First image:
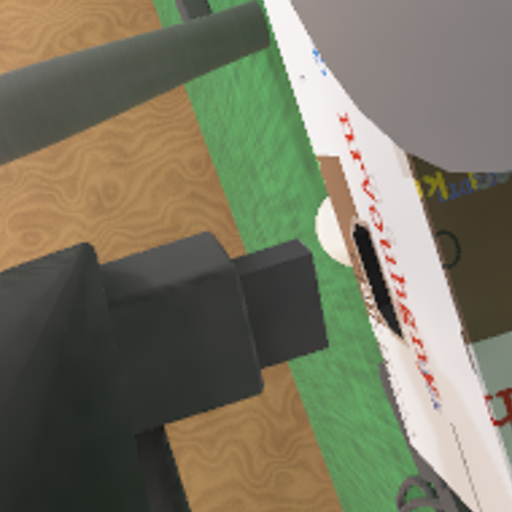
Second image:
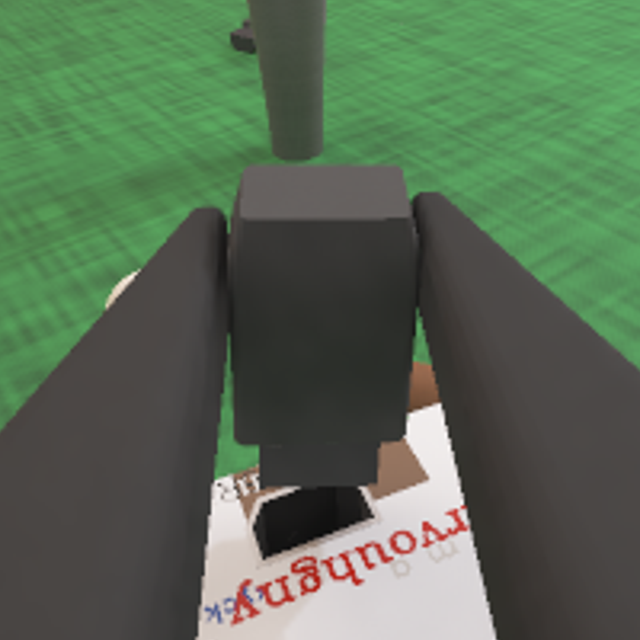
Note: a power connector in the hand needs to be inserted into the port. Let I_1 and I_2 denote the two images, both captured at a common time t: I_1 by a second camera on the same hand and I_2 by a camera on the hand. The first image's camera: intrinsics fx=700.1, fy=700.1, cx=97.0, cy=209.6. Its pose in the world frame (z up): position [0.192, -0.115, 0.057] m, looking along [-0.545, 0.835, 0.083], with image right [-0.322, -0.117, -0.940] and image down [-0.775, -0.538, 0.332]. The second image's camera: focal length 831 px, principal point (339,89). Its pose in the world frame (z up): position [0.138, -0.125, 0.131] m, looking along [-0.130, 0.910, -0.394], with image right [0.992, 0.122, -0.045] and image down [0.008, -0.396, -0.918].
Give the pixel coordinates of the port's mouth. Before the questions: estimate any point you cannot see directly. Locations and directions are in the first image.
(375,278)

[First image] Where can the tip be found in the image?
(309,287)

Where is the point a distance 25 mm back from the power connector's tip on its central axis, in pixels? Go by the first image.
(138,341)

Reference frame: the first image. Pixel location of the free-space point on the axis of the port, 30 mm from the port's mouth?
(169,346)

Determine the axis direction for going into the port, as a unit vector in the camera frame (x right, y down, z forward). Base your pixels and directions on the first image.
[0.94, -0.33, -0.08]

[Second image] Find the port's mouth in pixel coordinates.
(309,513)

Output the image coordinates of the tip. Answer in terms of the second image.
(317,462)

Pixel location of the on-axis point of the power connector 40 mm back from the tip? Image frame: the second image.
(323,219)

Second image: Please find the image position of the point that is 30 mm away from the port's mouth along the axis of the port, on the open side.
(294,339)

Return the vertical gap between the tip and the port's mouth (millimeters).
8.9 mm

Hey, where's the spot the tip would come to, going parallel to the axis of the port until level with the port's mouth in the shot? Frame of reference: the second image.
(321,509)

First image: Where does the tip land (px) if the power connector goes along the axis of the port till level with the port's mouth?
(372,266)

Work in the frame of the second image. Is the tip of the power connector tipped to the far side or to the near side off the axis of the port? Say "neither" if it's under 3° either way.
Far side

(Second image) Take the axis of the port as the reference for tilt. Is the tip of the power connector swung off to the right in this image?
No.

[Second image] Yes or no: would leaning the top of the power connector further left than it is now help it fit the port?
yes

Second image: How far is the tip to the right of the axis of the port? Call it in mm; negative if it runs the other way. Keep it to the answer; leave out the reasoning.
+1.7

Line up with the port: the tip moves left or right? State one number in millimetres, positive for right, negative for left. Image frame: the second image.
-1.7

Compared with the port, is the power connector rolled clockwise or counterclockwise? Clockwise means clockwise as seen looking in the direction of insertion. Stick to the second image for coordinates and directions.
Clockwise

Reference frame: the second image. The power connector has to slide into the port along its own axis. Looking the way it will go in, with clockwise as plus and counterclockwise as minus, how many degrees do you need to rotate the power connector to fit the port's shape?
-18.4°
